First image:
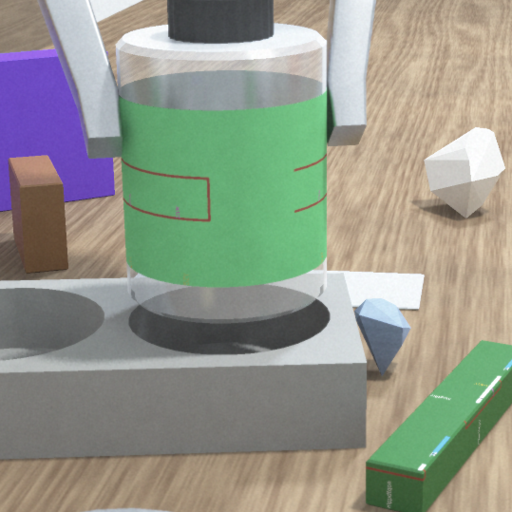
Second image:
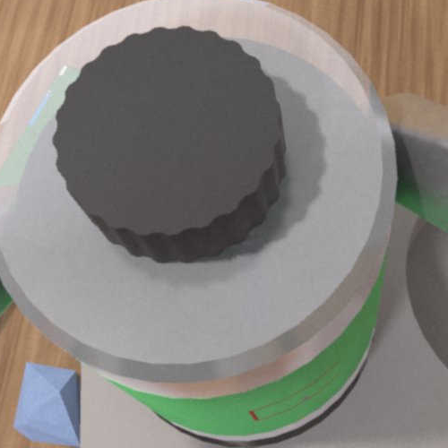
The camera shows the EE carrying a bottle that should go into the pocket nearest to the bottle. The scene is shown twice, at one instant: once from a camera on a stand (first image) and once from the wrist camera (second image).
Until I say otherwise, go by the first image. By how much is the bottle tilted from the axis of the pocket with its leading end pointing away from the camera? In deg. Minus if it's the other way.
0

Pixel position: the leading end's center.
(227, 289)

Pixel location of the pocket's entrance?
(229, 316)

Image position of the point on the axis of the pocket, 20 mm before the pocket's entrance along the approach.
(228, 253)

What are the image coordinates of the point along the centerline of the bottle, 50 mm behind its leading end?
(223, 128)

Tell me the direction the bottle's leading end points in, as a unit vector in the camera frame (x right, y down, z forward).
[0.01, 0.95, 0.30]

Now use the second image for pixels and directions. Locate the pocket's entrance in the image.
(241, 305)

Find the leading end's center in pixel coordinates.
(238, 297)

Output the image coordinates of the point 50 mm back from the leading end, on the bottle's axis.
(207, 223)

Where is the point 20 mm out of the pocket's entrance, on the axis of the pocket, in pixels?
(231, 282)

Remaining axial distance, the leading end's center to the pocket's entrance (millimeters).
8.5 mm

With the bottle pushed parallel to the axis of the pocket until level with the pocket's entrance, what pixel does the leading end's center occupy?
(242, 306)

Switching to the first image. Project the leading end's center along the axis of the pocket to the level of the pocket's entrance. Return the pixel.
(228, 315)

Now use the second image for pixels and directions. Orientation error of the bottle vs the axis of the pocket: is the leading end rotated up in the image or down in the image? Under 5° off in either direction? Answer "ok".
ok
